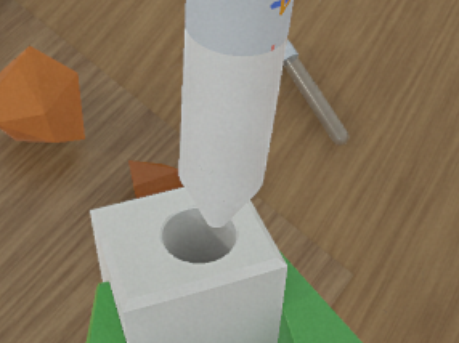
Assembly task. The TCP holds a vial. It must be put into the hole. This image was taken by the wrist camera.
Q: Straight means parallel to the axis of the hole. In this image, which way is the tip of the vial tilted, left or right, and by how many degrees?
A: Left, 4 degrees
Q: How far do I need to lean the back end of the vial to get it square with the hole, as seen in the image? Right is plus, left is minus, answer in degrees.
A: -4°
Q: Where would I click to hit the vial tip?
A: (216, 220)
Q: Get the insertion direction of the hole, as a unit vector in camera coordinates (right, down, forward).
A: [0.04, 0.76, 0.65]
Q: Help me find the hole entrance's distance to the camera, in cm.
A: 15.4 cm
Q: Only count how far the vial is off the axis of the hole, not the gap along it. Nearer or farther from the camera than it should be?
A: nearer
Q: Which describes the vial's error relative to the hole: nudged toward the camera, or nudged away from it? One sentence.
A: It's nudged toward the camera.
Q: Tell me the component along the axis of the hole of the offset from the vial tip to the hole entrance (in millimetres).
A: 12 mm
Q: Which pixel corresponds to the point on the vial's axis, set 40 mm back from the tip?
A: (232, 64)
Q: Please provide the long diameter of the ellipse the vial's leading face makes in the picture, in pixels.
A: 20 px
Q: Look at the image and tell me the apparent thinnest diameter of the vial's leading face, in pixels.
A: 15 px
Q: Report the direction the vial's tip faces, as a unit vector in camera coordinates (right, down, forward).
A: [-0.03, 0.71, 0.71]
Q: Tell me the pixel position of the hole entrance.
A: (199, 233)
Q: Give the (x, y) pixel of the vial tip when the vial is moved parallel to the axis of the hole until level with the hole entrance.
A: (216, 258)
